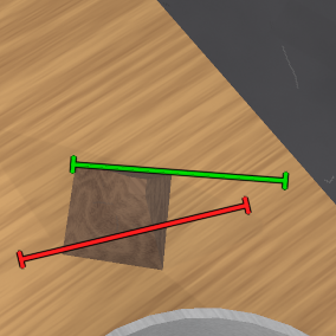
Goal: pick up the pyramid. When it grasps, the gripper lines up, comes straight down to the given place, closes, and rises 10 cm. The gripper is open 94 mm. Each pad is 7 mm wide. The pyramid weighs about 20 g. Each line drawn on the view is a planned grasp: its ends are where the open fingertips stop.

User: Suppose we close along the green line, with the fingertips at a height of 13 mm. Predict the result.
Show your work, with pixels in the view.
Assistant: Open fingertips: (73, 164) and (285, 180)
Way in: clear.
The fingers overlap it by 7 mm from their tips.
They meet a corner or a slope.
That's too steep for friction to hold.
Answer: It slips out as the fingers close.
